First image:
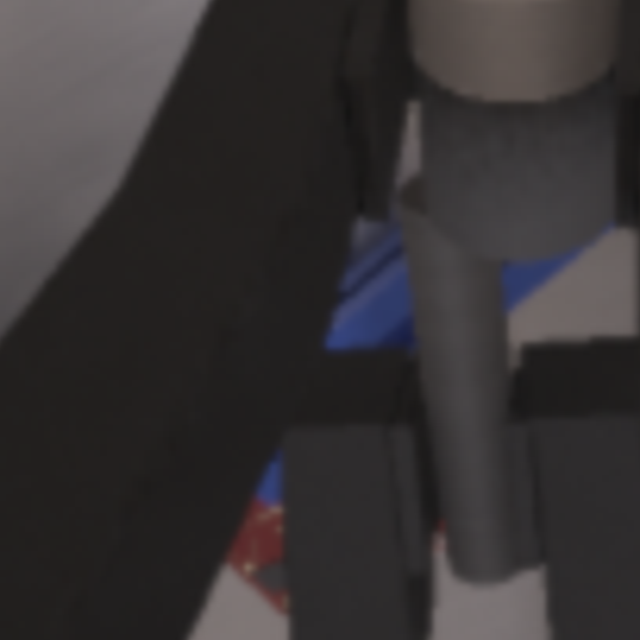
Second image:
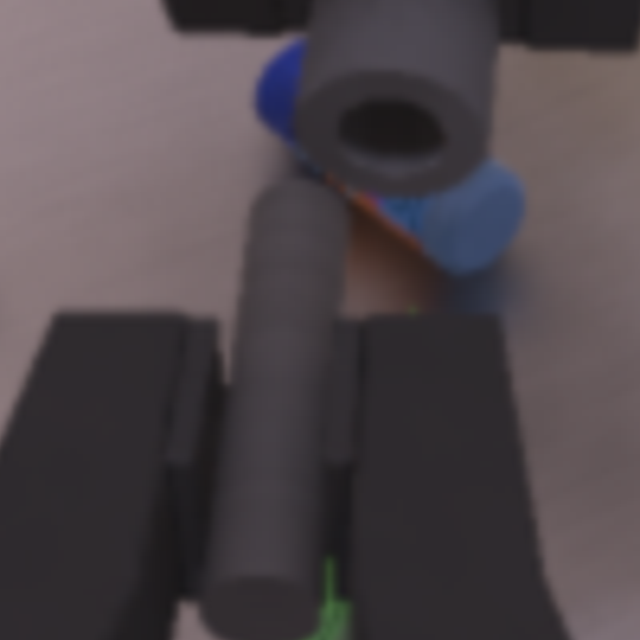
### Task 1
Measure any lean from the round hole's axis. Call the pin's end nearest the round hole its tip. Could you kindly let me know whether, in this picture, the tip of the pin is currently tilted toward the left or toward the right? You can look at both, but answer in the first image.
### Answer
The tip is tilted toward the left.
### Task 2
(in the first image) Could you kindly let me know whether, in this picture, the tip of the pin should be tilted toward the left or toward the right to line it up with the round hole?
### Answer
The tip should be tilted toward the right.
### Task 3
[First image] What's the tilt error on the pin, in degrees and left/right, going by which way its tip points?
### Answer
3° left
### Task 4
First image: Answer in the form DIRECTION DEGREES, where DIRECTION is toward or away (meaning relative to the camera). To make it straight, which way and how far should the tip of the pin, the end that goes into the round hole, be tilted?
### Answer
toward 11
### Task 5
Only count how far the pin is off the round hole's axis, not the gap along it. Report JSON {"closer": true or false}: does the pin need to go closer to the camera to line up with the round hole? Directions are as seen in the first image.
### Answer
{"closer": true}
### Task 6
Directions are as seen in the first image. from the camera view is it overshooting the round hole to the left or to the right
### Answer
to the left
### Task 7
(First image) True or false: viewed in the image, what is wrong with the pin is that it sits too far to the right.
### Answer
False
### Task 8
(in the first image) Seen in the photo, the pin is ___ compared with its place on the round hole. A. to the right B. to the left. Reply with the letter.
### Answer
B
